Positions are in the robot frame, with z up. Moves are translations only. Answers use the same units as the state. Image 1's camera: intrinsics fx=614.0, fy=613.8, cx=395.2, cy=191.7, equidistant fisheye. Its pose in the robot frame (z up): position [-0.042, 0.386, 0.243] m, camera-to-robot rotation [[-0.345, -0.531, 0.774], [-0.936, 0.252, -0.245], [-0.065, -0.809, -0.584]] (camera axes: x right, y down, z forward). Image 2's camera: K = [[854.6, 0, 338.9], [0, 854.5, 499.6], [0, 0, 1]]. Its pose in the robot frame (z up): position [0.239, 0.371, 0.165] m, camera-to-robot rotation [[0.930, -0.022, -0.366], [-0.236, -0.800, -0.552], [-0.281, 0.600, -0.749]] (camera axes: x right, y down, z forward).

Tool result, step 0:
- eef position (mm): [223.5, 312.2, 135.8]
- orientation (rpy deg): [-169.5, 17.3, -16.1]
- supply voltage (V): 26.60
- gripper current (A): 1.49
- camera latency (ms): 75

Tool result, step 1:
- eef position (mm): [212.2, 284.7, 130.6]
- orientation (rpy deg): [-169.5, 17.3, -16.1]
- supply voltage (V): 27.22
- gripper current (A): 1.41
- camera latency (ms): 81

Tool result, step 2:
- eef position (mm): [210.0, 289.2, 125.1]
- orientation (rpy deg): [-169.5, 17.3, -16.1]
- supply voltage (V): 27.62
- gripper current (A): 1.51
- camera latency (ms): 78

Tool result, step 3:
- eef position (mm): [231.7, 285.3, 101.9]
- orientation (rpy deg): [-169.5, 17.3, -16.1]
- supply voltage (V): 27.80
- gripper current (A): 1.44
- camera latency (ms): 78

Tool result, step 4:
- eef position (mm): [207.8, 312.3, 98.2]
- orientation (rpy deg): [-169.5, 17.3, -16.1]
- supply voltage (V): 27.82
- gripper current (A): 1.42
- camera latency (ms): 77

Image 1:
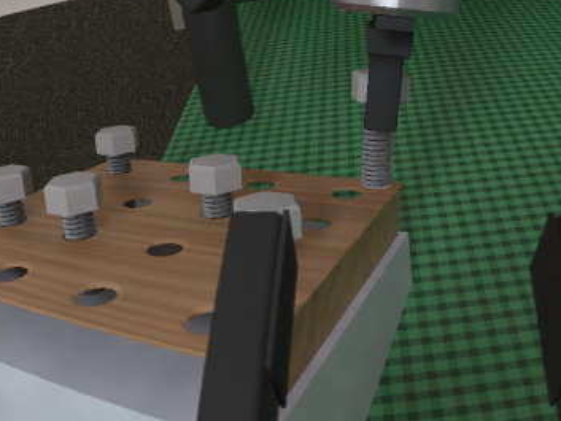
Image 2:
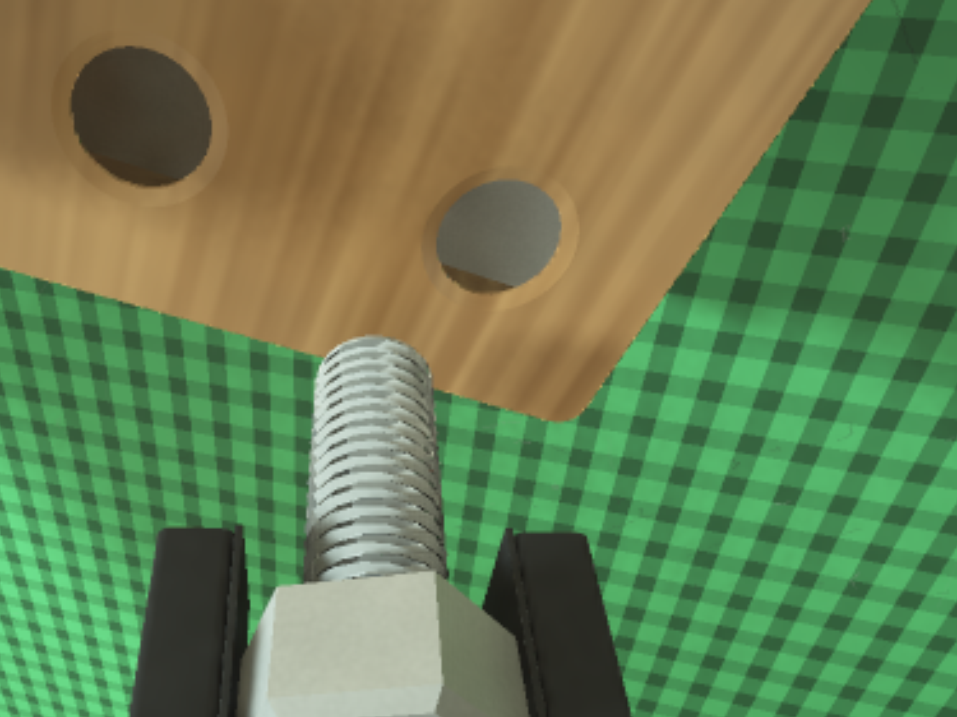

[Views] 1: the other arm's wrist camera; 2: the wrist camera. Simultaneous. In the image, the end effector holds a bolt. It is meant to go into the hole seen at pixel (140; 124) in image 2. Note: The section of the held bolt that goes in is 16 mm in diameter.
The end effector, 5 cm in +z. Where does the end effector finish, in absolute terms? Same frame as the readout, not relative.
[207.8, 312.3, 148.2]
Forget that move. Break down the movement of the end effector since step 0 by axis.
[-15.7, 0.1, -37.6]
